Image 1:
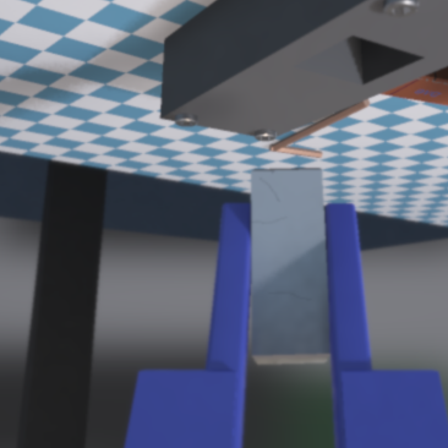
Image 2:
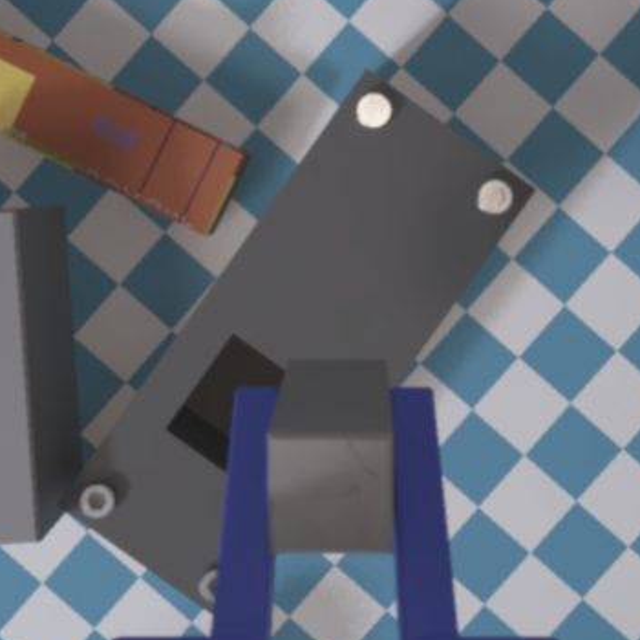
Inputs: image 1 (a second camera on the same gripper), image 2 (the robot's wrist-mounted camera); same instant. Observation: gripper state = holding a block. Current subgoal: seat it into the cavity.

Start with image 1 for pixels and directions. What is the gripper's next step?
Swing the block's tail end 4° away from the camera, pivoting on its tip. Roll it 35° clockwise, as seen from its tail end. Shift the block 16.8 mm right and 6.0 mm toward the camera. Then push it straight in.

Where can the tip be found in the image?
(286, 177)

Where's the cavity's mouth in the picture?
(358, 62)

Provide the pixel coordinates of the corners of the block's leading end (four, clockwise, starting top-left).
(254, 168), (318, 167), (316, 186), (256, 187)

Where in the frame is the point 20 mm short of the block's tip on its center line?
(289, 268)

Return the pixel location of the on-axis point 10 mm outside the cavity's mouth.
(360, 103)

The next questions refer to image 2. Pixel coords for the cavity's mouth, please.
(247, 415)

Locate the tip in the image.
(337, 406)

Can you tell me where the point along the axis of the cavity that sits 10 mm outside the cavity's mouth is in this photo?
(241, 428)

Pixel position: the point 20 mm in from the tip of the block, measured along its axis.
(334, 446)

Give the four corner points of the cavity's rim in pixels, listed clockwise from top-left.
(233, 333), (329, 401), (261, 497), (164, 429)

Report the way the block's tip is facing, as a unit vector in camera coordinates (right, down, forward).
[0.03, -0.10, 0.99]

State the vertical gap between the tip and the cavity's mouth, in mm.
25.1

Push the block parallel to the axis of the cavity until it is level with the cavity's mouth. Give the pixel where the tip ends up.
(338, 377)

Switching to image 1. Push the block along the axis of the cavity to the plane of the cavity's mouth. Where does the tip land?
(285, 73)

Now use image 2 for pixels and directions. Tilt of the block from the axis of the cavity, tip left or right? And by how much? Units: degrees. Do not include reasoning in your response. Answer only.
1° right
